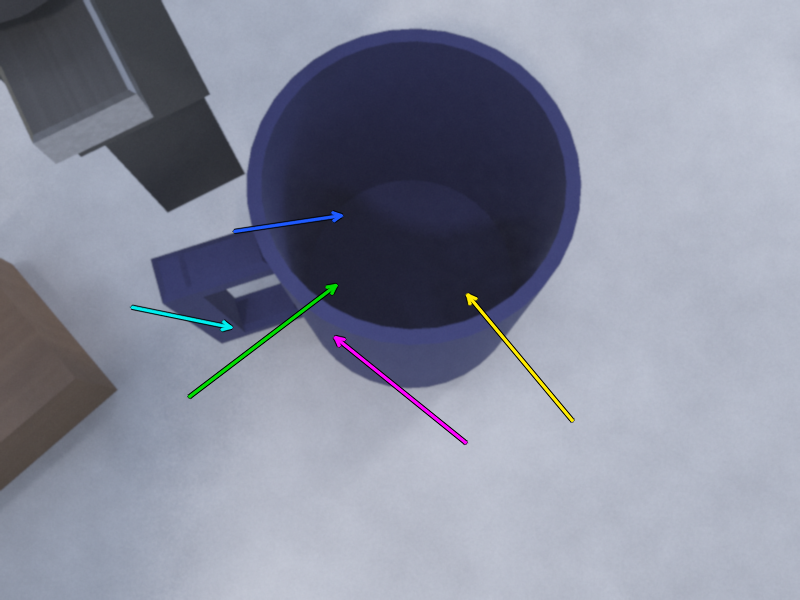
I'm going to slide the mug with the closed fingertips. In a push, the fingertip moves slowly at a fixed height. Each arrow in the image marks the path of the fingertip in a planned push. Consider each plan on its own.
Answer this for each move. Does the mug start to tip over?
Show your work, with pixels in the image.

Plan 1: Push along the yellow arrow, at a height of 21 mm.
Center of mass: [392, 251]
Path: [572, 420] to [467, 295]
The push is 21 mm up, and the edge of the base is 35 mm past the center of mass.
Tipping takes table friction over about 1.7, and most tables have less.
Answer: No

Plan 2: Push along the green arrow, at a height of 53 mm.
Center of mass: [392, 251]
Path: [189, 396] to [335, 285]
The push is 53 mm up, and the edge of the base is 44 mm past the center of mass.
Tipping takes table friction over about 0.8, and most tables have less.
Answer: No
